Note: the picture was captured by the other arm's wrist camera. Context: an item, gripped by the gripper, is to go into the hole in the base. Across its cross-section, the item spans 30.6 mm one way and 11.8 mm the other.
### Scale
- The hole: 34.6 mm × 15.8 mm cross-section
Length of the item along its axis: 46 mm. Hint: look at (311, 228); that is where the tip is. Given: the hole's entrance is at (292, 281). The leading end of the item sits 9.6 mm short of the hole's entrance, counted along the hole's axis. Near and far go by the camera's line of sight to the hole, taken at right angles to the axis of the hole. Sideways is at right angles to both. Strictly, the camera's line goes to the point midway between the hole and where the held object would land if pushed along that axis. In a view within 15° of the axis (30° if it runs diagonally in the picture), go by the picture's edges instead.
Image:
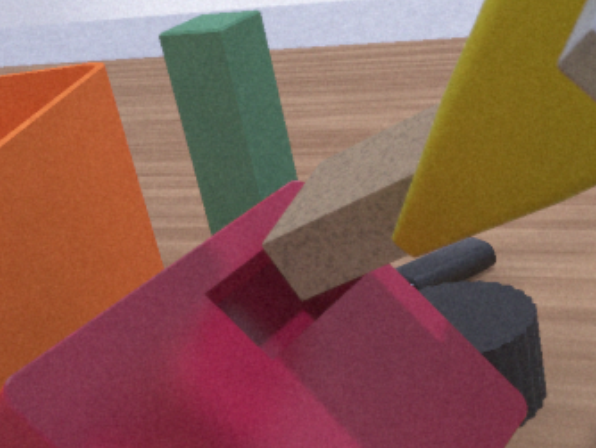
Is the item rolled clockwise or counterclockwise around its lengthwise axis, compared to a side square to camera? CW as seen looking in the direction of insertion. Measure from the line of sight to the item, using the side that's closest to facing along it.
counterclockwise
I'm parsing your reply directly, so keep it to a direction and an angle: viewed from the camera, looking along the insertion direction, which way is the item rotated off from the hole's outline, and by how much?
counterclockwise 11°
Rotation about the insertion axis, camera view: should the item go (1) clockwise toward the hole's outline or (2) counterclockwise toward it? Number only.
1
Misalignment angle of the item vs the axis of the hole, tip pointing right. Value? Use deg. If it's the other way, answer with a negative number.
-21
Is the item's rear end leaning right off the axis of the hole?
yes
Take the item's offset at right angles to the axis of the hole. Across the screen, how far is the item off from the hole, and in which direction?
3.6 mm to the left
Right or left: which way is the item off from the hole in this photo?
It's off to the left.
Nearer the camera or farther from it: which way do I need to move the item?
Nearer the camera.
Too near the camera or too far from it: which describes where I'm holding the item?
Too far from it.
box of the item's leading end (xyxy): [261, 162, 354, 300]
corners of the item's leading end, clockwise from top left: (320, 162), (354, 213), (302, 300), (261, 244)
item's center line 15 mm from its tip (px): (379, 196)
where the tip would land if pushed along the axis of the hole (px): (285, 259)
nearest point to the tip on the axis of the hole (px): (318, 251)
